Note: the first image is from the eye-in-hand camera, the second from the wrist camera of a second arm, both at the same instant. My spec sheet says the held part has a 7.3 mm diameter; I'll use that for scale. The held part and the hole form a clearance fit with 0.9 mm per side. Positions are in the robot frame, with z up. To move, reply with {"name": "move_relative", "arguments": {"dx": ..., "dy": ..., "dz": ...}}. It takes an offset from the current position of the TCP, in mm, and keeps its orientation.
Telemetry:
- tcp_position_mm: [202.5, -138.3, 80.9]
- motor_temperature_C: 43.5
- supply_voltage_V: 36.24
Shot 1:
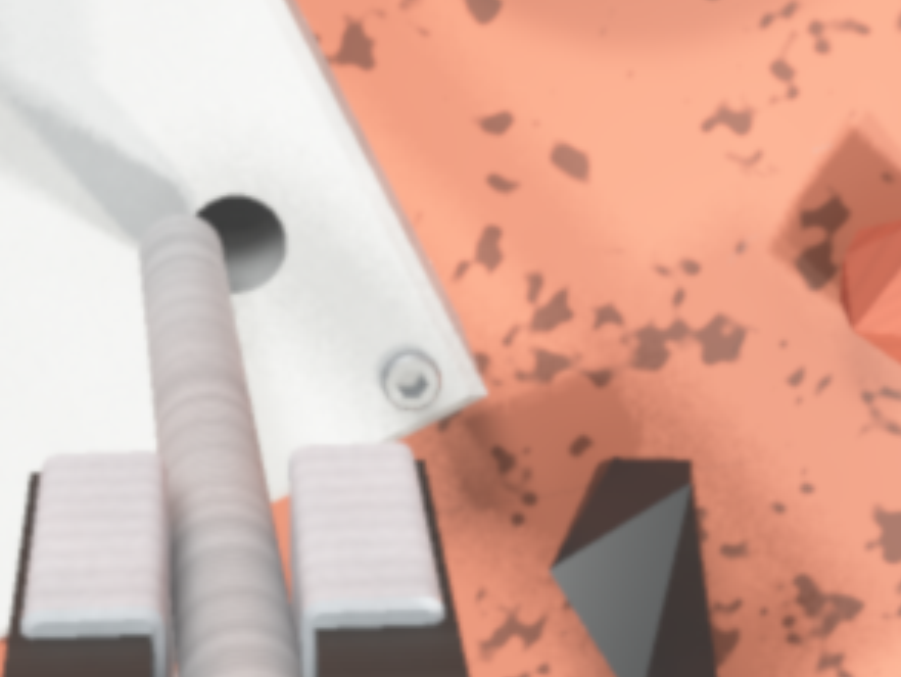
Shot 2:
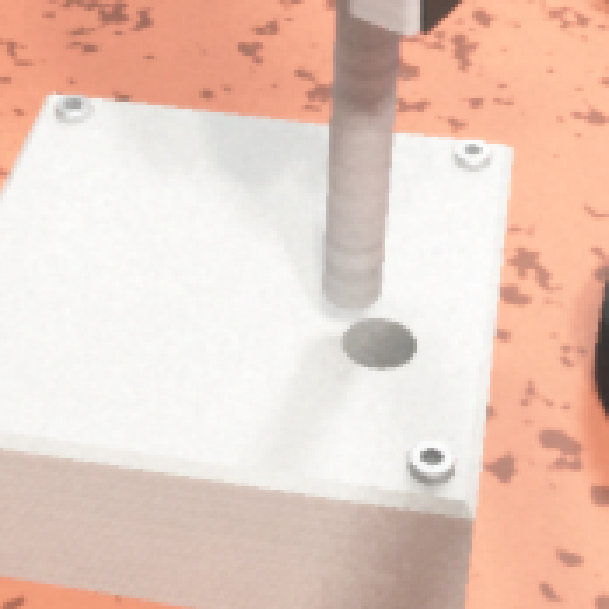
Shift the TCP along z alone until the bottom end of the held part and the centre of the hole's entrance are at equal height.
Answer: {"name": "move_relative", "arguments": {"dx": 0.0, "dy": 0.0, "dz": -5.6}}
